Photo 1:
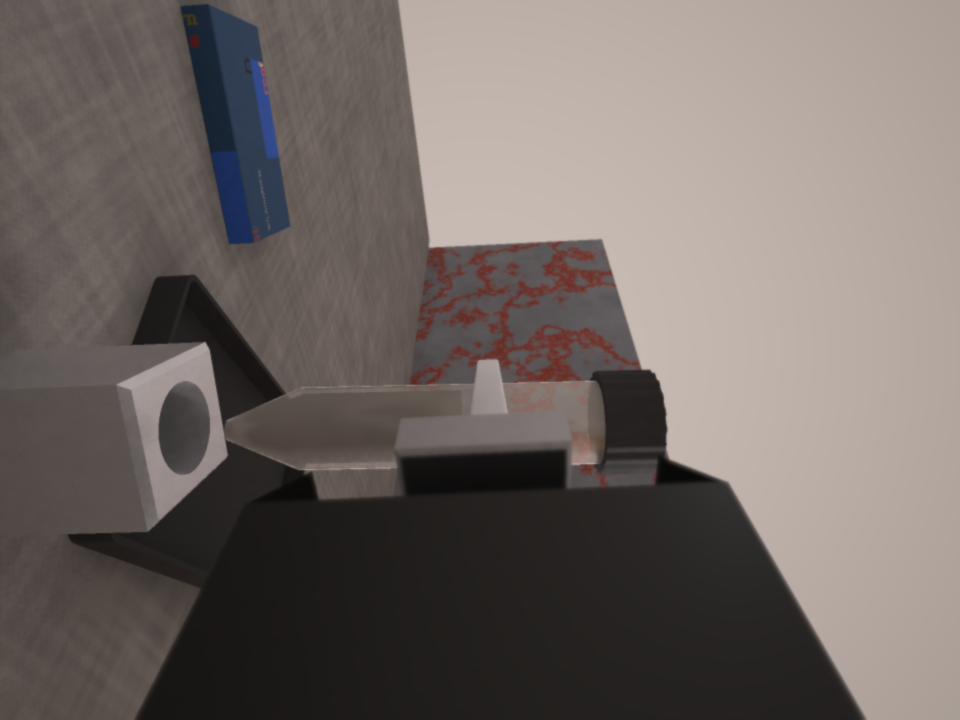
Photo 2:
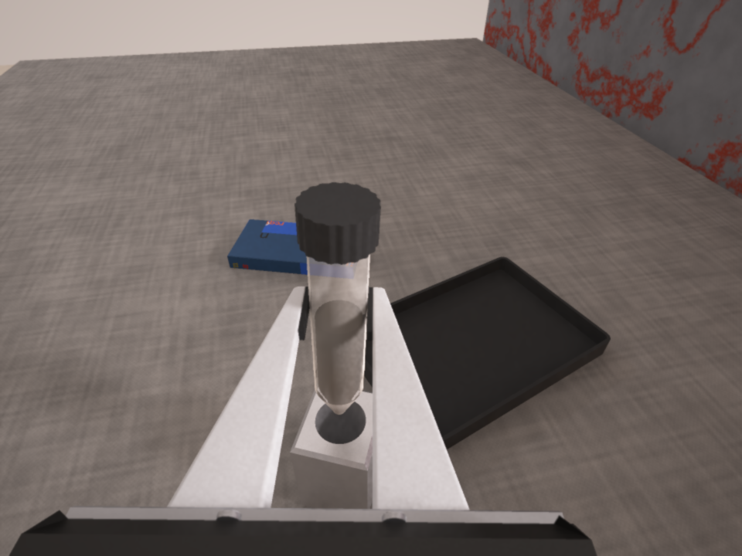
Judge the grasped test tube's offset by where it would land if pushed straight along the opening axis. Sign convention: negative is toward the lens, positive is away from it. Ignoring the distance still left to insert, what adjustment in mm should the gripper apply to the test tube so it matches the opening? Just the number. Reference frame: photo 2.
2.0

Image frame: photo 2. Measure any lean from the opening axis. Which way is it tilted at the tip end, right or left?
left

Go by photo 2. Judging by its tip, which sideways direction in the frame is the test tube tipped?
Left

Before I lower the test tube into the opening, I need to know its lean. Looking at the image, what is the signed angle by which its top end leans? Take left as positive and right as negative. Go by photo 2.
-2°
